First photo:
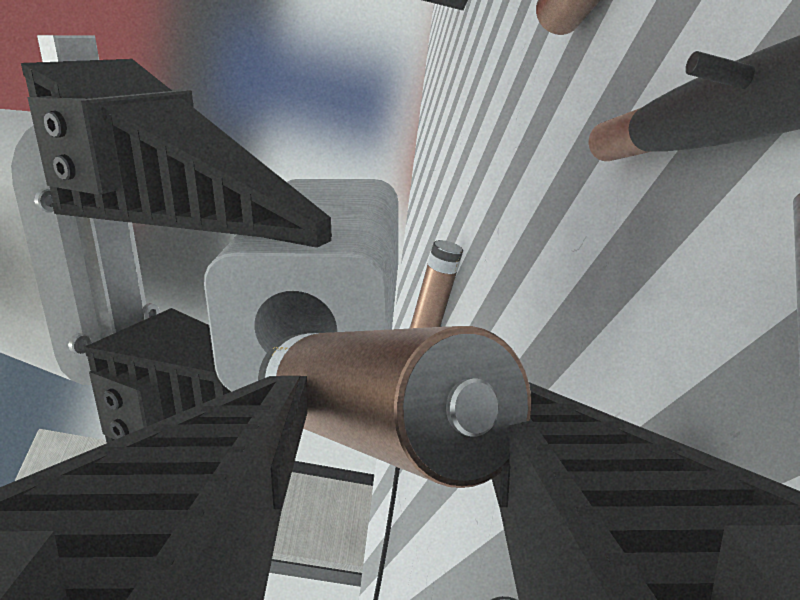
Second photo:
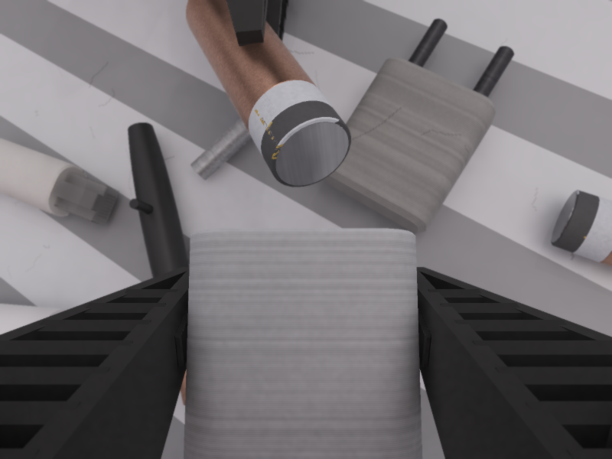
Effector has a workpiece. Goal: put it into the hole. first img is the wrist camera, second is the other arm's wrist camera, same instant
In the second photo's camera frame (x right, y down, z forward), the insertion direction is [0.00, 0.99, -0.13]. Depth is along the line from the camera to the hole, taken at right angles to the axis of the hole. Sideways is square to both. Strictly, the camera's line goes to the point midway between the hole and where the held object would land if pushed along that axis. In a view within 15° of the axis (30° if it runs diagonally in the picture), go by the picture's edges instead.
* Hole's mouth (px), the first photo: (295,329)
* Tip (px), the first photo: (301,378)
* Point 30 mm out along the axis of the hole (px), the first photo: (255,424)
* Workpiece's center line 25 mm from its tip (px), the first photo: (361,388)
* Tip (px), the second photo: (313,155)
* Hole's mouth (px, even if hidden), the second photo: (301,242)
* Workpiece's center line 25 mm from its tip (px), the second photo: (257,72)
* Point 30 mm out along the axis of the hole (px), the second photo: (301,54)
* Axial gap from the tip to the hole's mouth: 14 mm
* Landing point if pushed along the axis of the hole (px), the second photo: (313,244)
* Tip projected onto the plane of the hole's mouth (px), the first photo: (315,338)
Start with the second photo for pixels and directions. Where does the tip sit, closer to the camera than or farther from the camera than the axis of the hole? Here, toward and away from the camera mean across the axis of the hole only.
Farther
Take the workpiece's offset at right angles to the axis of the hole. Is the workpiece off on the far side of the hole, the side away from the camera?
Yes
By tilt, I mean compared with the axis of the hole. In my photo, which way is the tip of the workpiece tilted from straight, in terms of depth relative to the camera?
Toward the camera
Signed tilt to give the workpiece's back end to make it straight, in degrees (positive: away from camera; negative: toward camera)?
-30°
